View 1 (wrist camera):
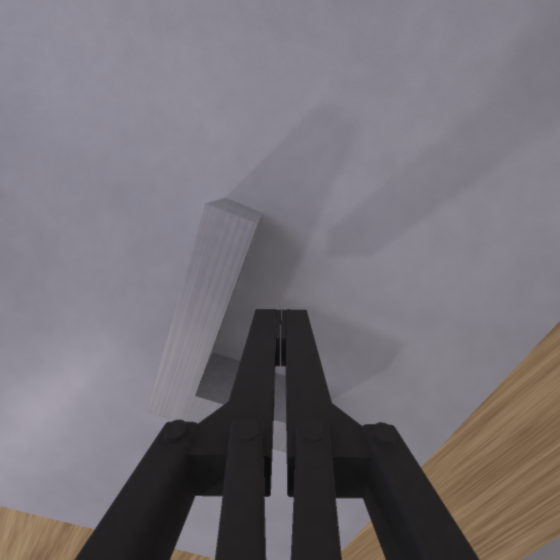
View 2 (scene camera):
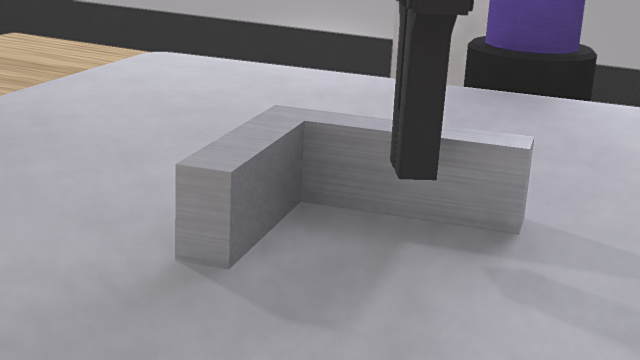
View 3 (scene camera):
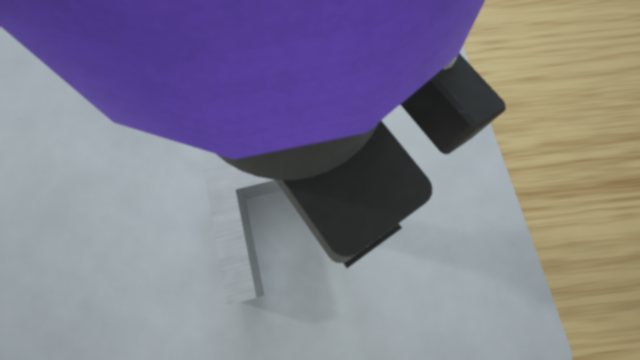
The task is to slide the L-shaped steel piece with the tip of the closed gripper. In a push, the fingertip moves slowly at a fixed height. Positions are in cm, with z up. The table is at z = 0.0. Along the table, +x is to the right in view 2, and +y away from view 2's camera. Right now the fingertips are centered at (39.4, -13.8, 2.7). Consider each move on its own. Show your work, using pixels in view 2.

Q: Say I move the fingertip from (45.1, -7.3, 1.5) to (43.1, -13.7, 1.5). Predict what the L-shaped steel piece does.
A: Center of mass: (333, 173)
Path: (529, 156) to (511, 204)
Looking along the push, its line passes 6.7 cm left of the center of mass.
Pushing on the left turns it clockwise.
Answer: It slides, and turns clockwise by about 25° (seen from above).

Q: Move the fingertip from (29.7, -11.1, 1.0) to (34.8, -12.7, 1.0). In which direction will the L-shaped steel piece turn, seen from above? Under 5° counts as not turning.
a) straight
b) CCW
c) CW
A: Center of mass: (333, 173)
Path: (149, 179) to (282, 200)
Looking along the push, its line passes 1.8 cm right of the center of mass.
Pushing on the right turns it counterclockwise.
Answer: b

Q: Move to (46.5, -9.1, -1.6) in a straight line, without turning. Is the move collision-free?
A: Path of the gripper's tip: (412, 170) to (563, 242)
Height above the table: 2.7 cm to -1.6 cm
After 1.6 cm, a finger hits the L-shaped steel piece at (455, 139).
Answer: No.
